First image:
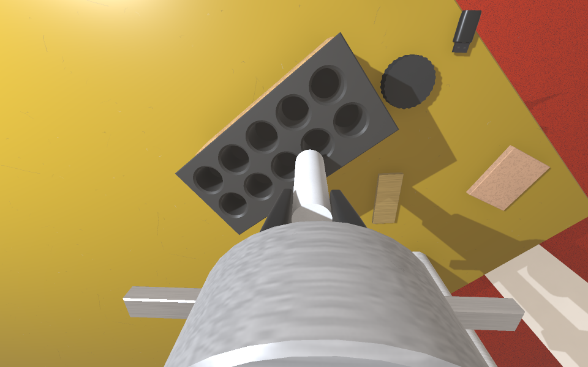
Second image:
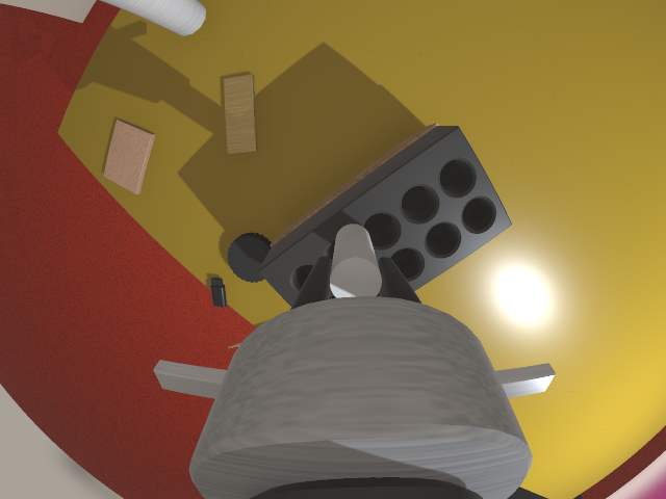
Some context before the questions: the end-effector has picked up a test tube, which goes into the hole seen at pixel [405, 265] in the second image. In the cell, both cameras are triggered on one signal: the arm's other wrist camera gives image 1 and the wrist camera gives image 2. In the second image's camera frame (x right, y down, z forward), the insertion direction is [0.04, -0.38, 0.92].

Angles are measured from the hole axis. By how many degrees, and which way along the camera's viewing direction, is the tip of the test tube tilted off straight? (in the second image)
6° away from the camera

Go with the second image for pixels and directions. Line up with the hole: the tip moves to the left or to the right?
Right

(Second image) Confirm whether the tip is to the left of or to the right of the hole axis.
Left

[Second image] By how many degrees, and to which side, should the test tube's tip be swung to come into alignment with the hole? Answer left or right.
2 degrees, right

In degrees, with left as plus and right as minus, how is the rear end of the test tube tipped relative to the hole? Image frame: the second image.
-2°

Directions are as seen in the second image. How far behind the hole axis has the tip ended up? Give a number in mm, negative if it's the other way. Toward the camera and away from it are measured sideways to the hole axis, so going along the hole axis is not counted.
-30

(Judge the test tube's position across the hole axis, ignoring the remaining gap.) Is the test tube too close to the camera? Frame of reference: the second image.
Yes.

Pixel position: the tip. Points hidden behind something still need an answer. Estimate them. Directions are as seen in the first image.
(309, 162)

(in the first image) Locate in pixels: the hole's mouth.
(262, 137)

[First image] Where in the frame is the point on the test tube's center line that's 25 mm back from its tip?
(310, 176)

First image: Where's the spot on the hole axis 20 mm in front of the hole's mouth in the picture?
(258, 144)

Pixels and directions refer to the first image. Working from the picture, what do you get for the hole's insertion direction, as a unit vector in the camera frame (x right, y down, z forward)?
[0.04, -0.43, 0.90]

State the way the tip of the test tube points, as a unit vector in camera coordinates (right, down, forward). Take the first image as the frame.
[0.04, -0.52, 0.85]

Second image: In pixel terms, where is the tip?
(352, 240)

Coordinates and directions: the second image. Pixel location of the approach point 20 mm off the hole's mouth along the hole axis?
(411, 278)

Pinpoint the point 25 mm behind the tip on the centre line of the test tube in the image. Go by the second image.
(353, 250)

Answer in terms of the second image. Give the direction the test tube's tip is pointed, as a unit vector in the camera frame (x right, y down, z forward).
[0.05, -0.28, 0.96]

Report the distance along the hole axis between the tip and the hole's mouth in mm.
3 mm

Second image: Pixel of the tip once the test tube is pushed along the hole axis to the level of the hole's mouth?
(352, 238)

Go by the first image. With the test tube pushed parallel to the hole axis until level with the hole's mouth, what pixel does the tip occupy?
(309, 160)

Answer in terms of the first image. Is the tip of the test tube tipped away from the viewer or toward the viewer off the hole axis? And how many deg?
6° toward

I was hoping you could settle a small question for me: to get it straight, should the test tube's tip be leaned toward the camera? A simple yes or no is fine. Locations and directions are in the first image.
No

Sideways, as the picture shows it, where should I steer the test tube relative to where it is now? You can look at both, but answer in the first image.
Further left
